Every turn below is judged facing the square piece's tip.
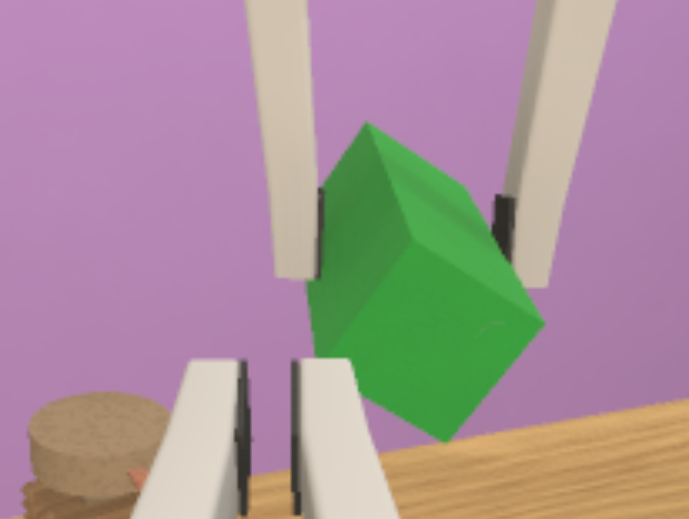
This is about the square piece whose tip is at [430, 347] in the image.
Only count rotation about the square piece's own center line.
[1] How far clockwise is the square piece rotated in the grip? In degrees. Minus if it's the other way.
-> +31
